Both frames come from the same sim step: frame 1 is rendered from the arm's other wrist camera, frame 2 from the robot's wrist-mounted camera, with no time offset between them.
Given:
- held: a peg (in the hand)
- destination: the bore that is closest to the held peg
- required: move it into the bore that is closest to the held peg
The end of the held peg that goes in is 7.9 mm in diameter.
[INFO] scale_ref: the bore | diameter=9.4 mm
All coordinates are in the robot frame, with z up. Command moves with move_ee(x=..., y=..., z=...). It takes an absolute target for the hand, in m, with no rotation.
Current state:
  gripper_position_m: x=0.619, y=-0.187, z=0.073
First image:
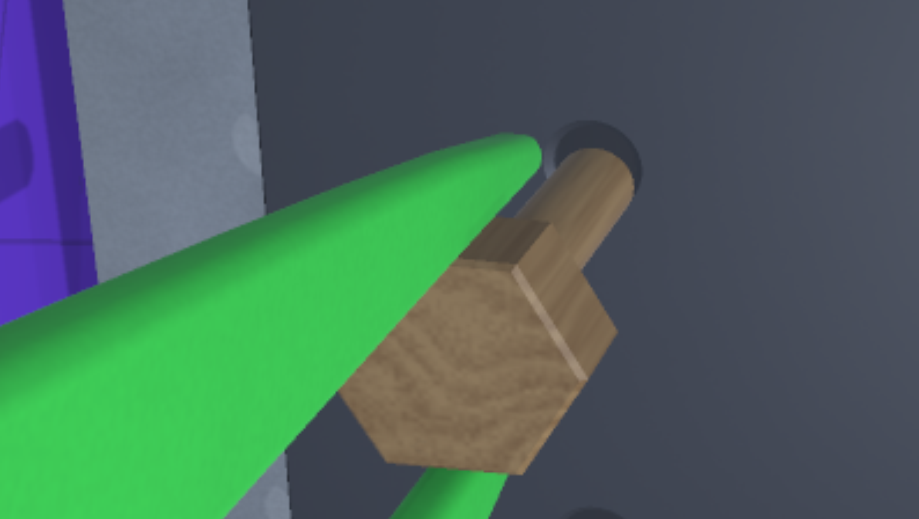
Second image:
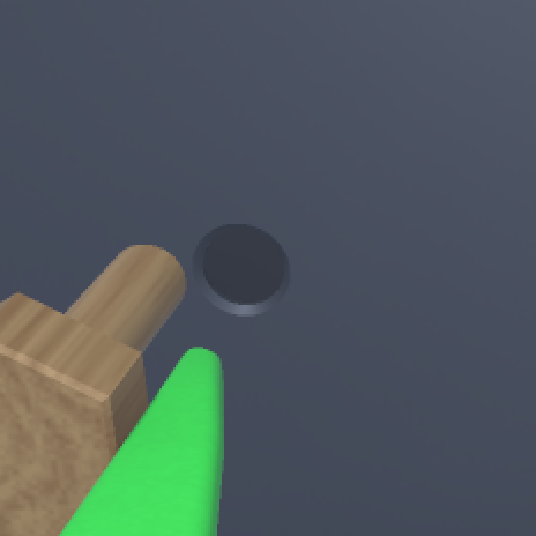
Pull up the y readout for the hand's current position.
-0.187 m

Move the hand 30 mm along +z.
move_ee(x=0.619, y=-0.187, z=0.103)
